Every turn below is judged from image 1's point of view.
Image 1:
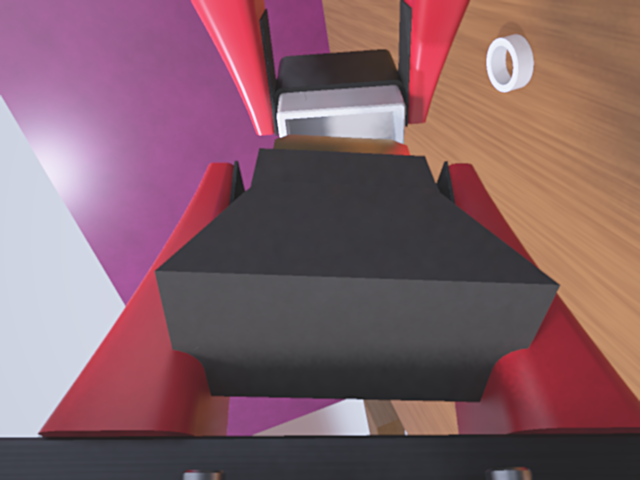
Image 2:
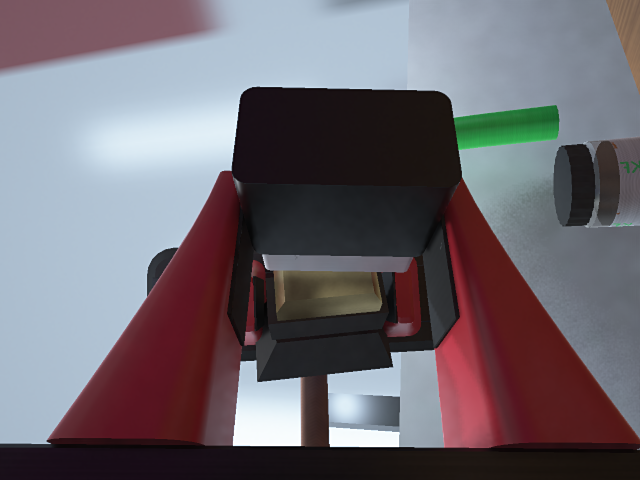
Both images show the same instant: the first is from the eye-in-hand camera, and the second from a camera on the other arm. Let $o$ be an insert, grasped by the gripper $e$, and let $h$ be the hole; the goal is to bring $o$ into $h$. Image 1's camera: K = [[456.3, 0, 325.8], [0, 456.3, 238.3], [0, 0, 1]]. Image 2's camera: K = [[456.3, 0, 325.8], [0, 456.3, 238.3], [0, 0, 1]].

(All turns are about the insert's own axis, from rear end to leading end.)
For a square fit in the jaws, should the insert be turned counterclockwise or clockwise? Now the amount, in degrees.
counterclockwise, 3°
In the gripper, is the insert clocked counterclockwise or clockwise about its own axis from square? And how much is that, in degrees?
clockwise, 3°
